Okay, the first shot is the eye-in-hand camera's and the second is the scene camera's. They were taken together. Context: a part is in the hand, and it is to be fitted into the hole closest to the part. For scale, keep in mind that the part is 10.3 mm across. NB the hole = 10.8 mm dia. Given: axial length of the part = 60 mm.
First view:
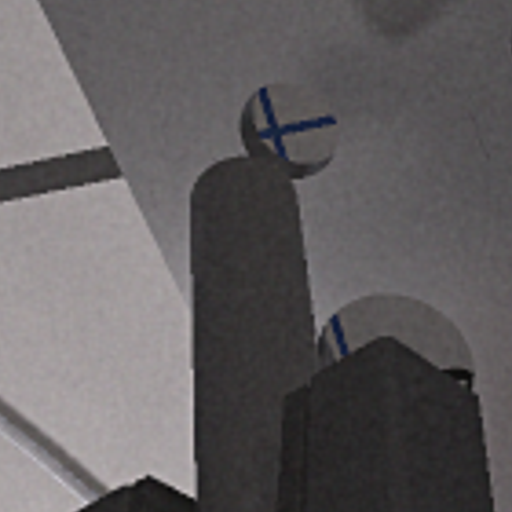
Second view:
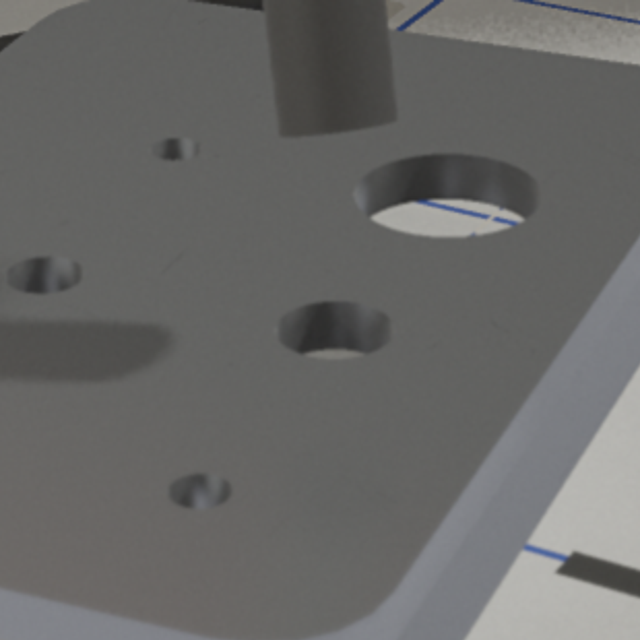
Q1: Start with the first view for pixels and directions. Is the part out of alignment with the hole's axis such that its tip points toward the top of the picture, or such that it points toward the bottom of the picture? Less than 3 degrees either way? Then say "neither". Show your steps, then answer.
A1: Tip at [244, 203]
30 mm back along its center line: [258, 393]
If it were straight, that would be at [132, 341]
The difference has a component of 51.9 px toward the bottom of the picture
At about 11.28 px/mm, that's 51.9 / 11.28 = 4.6 mm
Its tail end leans asin(4.6 / 30) = 9° that way, so its tip points toward the top of the picture
Answer: up
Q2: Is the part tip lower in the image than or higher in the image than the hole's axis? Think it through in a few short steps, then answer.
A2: Tip at [244, 203], hole at [288, 131]
Gap along the axis ≈ 18.7 mm
Pushed straight in, it lands at [295, 140]
Its miss has a component of 8.5 px toward the bottom of the picture
Scale that way ≈ 8.99 px/mm
Offset = 8.5 / 8.99 = 0.9 mm
Answer: lower
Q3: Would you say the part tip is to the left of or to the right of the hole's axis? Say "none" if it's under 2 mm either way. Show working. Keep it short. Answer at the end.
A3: Tip at [244, 203], hole at [288, 131]
Gap along the axis ≈ 18.7 mm
Pushed straight in, it lands at [295, 140]
Its miss has a component of 6.4 px right
Scale that way ≈ 9.15 px/mm
Offset = 6.4 / 9.15 = 0.7 mm
Answer: none
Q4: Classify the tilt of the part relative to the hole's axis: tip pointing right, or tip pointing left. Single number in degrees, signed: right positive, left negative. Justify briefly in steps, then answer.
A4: Tip at [244, 203]
30 mm back along its center line: [258, 393]
If it were straight, that would be at [132, 341]
The difference has a component of 115.2 px right
At about 12.18 px/mm, that's 115.2 / 12.18 = 9.5 mm
Its tail end leans asin(9.5 / 30) = 18° that way, so its tip points left
Answer: -18
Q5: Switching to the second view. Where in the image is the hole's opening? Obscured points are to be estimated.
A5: [334, 329]
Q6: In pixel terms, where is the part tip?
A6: [338, 127]
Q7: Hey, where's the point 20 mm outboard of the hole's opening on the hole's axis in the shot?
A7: [336, 119]
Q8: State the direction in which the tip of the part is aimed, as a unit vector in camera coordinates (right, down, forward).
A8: [0.14, 0.94, 0.32]
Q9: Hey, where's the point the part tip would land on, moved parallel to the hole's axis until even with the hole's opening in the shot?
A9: [336, 323]
